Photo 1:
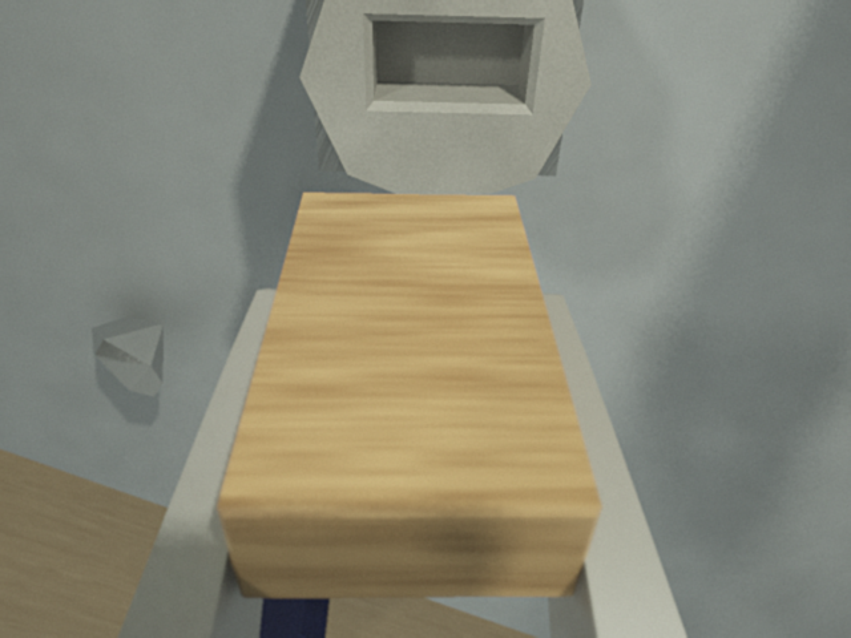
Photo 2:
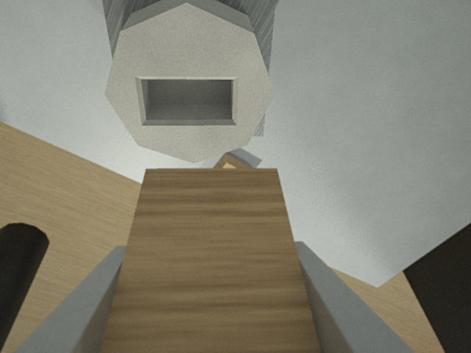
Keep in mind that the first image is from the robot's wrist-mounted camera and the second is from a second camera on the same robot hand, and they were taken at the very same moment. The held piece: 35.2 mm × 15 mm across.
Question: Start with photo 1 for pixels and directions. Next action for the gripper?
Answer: Move the held piece 10.5 mm right and 6.8 mm to the near side. Then guide it straight in.
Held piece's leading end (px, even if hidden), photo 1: (409, 231)
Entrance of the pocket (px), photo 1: (451, 66)
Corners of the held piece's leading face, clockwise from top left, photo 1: (308, 194), (510, 197), (502, 265), (314, 263)
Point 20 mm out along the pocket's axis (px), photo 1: (455, 92)
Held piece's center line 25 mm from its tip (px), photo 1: (409, 318)
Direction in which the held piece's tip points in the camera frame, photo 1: [-0.02, -0.61, 0.79]
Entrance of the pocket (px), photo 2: (188, 102)
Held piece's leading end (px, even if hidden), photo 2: (212, 188)
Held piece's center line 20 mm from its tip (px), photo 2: (212, 241)
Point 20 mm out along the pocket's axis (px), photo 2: (186, 124)
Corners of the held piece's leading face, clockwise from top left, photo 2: (148, 168), (274, 168), (269, 205), (154, 206)
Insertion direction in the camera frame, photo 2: [-0.06, -0.61, 0.79]
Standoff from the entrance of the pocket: 69.9 mm
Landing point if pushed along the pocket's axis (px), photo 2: (210, 86)
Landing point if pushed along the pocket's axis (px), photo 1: (412, 96)
